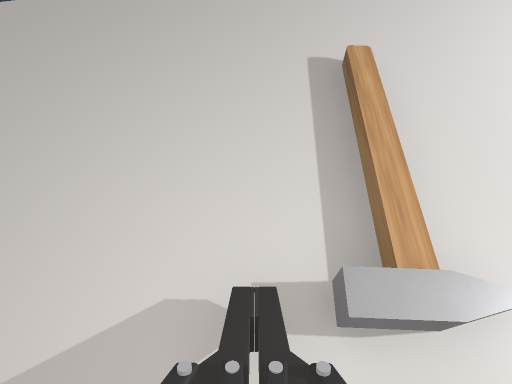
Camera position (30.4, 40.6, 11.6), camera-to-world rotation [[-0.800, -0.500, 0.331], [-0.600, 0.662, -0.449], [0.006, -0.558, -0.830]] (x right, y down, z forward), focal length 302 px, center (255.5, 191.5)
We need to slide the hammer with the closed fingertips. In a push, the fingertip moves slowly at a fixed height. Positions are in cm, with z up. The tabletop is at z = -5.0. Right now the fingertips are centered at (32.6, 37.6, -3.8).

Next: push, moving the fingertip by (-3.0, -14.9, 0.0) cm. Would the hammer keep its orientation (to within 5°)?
No.

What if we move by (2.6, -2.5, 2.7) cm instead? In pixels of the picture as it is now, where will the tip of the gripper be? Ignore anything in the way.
(243, 212)
